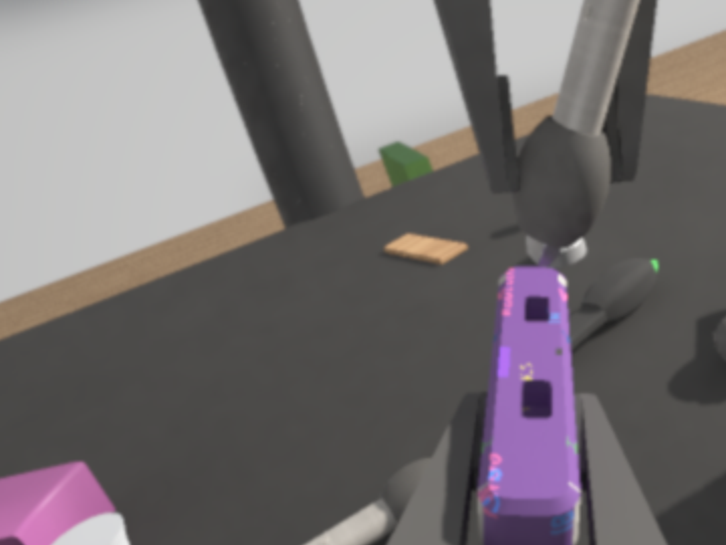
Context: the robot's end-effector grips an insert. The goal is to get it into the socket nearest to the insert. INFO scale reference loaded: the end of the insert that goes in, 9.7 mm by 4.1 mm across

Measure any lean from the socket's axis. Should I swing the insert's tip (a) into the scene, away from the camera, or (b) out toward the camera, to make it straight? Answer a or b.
a
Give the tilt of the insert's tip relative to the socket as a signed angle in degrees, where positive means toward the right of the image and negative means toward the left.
-14°
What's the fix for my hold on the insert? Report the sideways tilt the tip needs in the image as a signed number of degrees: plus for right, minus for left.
14°
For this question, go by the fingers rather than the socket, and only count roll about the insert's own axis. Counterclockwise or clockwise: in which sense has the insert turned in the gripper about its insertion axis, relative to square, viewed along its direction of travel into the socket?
Counterclockwise
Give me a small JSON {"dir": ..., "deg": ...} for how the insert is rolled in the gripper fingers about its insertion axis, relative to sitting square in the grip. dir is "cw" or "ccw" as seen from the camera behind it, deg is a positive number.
{"dir": "ccw", "deg": 11}
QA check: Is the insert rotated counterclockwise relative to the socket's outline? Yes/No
Yes
